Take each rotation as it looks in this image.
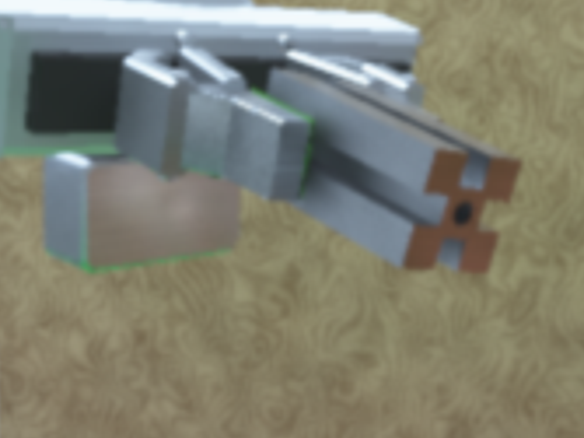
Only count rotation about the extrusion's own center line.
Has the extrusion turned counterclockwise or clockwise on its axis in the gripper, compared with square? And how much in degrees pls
clockwise, 7 deg

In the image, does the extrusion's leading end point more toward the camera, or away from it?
toward
